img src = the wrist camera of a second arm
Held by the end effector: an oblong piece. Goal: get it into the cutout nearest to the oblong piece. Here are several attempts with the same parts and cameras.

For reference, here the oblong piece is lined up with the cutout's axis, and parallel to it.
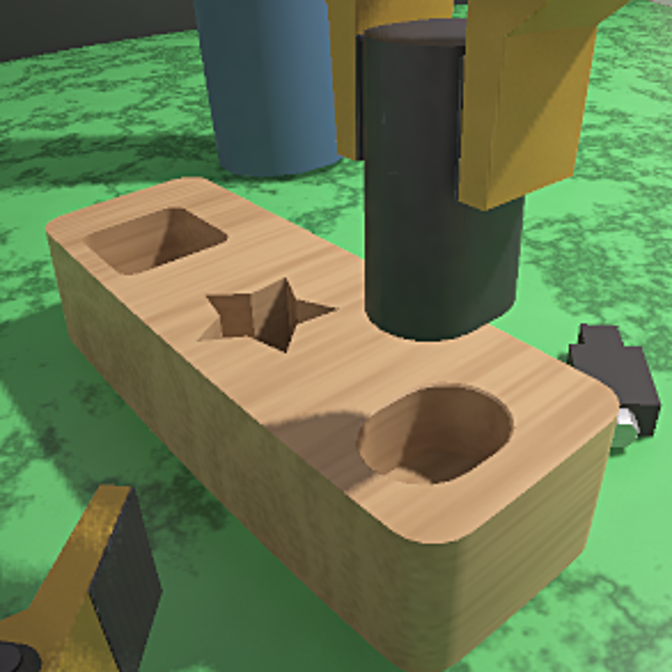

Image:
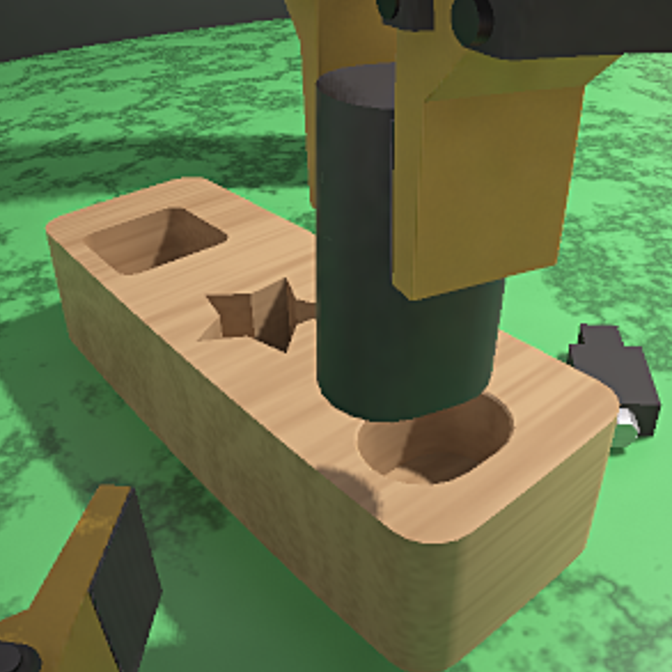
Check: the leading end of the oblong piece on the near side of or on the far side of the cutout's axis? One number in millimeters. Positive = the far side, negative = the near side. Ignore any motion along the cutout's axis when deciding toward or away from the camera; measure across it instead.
-17
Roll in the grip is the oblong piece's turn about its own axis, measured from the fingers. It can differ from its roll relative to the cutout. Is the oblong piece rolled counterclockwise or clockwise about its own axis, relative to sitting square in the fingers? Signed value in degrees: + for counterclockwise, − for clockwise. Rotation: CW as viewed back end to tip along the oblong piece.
-0.4
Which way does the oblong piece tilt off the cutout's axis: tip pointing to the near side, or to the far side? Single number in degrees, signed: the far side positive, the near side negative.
2.2
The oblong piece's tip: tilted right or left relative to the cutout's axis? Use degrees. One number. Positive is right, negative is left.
-2.2
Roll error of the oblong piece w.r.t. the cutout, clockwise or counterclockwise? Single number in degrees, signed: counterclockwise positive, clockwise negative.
-16.6

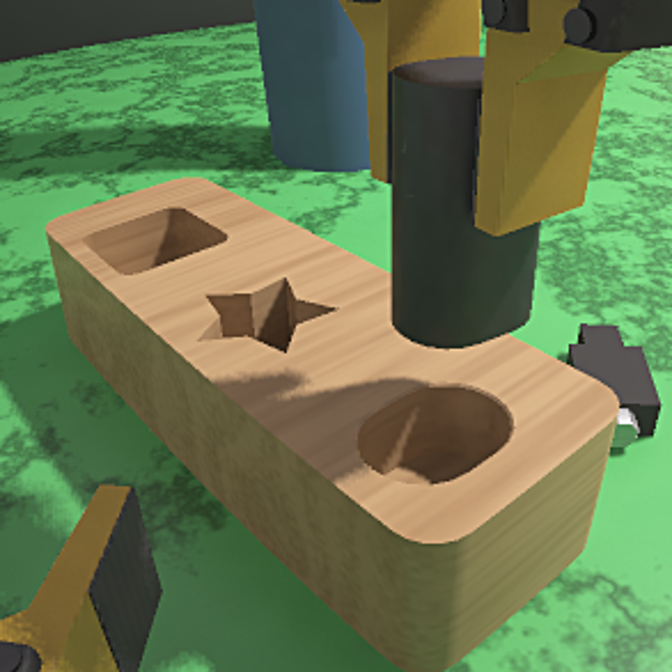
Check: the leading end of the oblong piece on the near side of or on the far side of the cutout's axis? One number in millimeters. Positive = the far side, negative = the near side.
11
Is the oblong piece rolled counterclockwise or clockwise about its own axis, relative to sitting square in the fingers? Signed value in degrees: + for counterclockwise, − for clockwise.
-5.5
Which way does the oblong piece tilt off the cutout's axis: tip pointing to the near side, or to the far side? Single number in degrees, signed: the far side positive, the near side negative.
0.0
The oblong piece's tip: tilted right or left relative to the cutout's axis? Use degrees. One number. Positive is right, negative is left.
0.0
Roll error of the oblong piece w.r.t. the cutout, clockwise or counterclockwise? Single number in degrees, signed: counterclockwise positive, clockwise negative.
-10.4

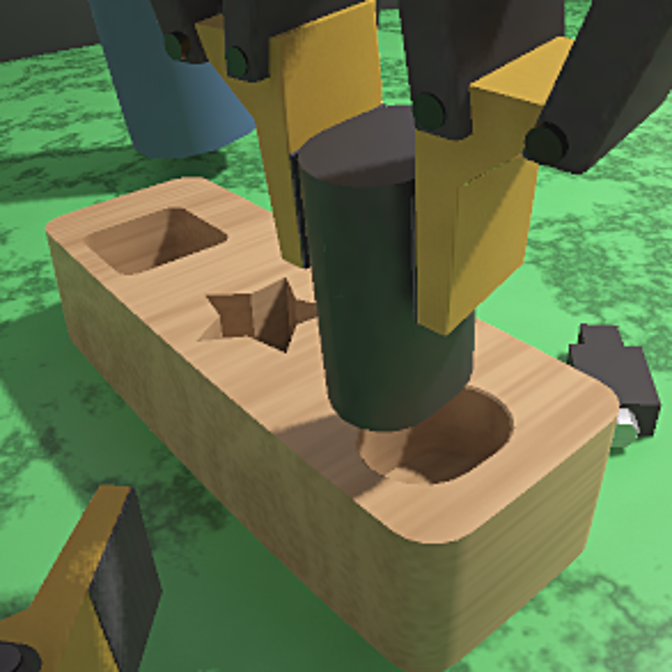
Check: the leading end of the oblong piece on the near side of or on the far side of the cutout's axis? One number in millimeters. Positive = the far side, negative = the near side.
-4
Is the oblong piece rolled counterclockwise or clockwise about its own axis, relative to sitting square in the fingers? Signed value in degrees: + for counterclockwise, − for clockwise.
-6.3
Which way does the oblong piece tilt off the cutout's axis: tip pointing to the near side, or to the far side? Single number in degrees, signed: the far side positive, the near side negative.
8.3
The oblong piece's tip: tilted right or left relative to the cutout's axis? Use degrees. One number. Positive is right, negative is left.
2.2
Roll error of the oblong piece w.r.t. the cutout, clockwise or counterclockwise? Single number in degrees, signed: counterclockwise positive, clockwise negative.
2.4

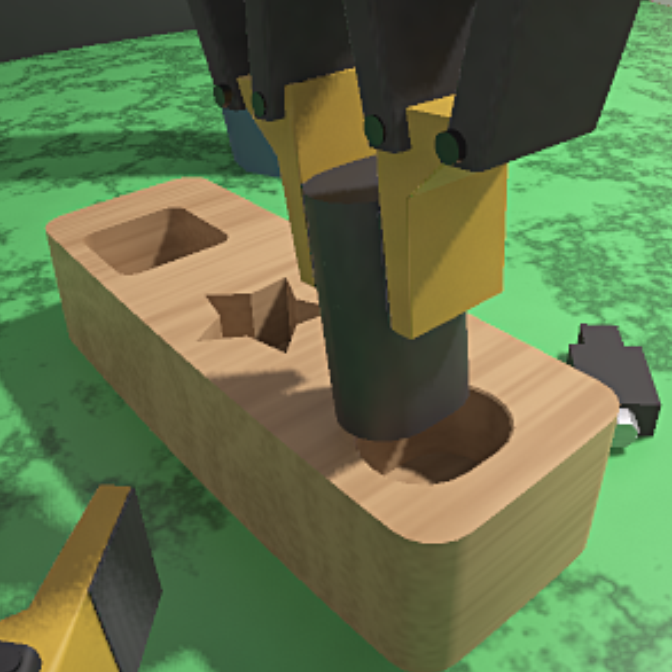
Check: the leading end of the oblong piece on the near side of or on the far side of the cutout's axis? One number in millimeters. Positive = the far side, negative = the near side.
5
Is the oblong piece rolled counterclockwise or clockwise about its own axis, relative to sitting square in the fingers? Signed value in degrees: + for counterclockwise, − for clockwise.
0.0
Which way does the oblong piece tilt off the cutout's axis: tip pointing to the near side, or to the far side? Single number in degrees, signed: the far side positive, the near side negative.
-1.7
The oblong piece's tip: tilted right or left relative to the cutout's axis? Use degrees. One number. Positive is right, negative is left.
5.3
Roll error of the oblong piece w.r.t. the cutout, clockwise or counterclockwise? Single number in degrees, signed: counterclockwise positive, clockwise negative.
-2.8

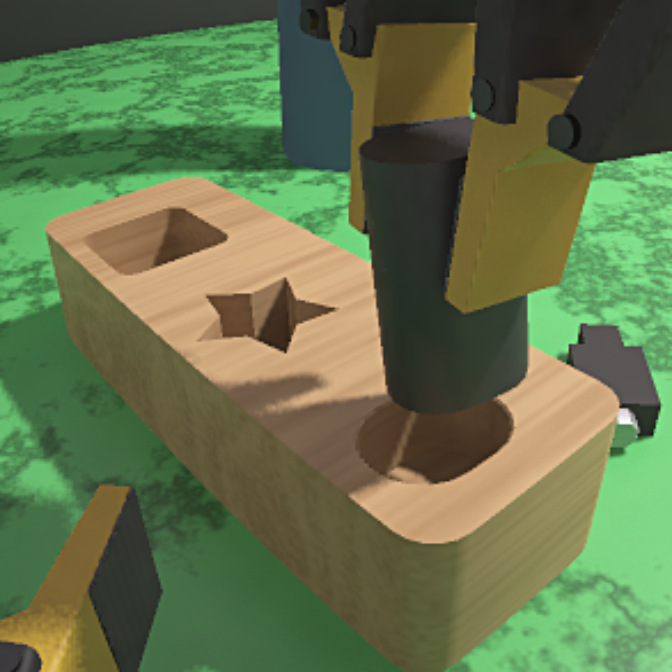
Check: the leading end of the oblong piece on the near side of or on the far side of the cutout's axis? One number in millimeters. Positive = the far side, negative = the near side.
5
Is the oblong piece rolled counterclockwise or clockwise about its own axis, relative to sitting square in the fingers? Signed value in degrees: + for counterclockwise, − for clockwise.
-5.9
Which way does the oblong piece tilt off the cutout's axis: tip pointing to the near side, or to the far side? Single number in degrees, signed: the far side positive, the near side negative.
-1.1
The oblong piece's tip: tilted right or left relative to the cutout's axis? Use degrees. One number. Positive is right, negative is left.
5.9
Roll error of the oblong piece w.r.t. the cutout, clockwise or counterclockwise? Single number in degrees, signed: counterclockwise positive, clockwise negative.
-14.8

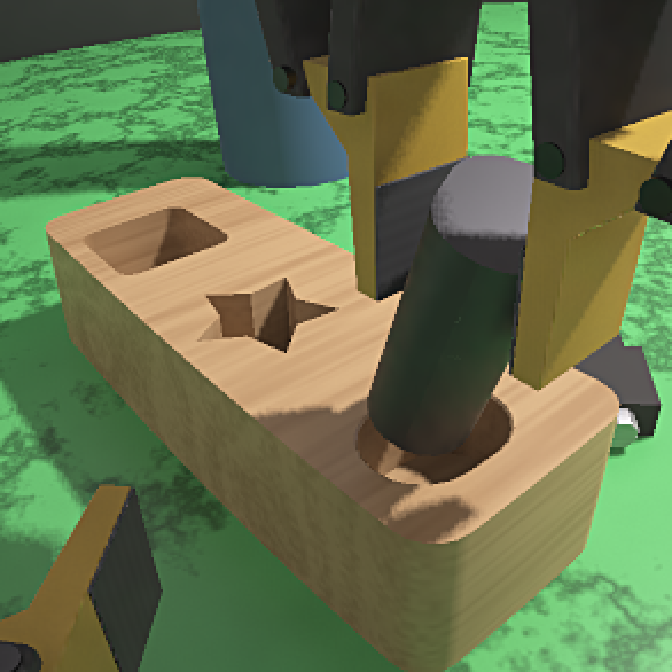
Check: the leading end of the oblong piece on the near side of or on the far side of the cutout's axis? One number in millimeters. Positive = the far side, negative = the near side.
1
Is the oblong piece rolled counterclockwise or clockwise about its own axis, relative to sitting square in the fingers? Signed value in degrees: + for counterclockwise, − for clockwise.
25.6
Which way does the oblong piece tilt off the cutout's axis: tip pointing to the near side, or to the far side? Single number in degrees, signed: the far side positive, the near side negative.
15.3
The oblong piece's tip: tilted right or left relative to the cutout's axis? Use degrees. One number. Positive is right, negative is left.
-13.3
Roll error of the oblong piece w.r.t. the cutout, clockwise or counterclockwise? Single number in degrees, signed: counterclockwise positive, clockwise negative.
26.0

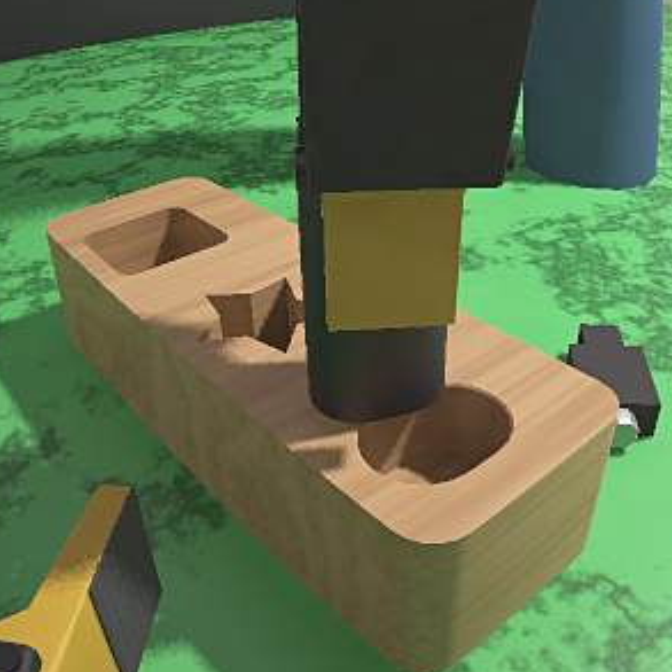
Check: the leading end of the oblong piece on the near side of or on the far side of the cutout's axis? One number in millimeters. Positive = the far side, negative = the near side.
12
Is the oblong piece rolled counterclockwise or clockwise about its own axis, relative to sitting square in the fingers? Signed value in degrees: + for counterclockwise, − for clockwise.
16.0
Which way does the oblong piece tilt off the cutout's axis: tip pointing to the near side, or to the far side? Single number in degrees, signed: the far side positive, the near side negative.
-0.2
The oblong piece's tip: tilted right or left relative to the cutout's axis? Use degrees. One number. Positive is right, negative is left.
0.2
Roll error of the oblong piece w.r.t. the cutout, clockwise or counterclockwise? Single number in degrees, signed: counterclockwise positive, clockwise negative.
-21.1
